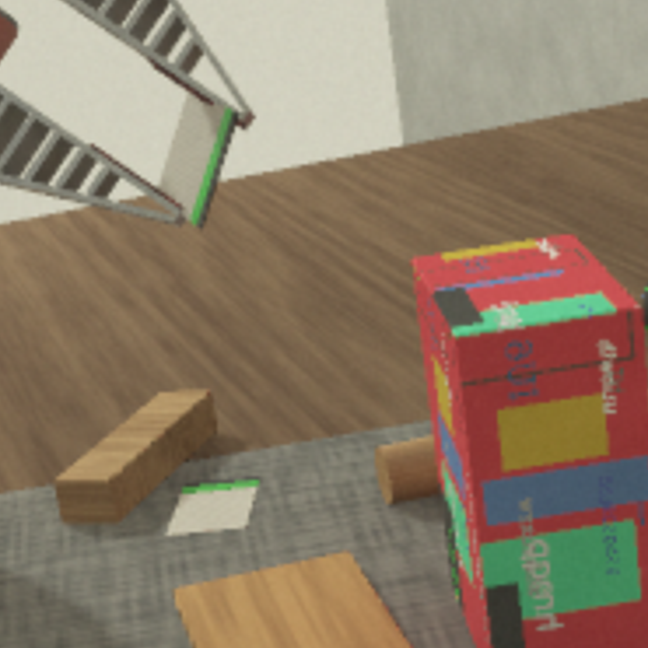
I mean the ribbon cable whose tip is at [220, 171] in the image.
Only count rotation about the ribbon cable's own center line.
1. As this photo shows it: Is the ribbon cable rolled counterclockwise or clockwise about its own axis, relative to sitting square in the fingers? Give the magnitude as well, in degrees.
counterclockwise, 17°
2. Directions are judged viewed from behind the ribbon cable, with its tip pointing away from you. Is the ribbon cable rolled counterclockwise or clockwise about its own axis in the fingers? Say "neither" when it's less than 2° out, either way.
clockwise
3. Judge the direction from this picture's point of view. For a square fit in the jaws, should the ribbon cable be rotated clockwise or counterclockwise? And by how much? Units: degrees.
clockwise, 17°
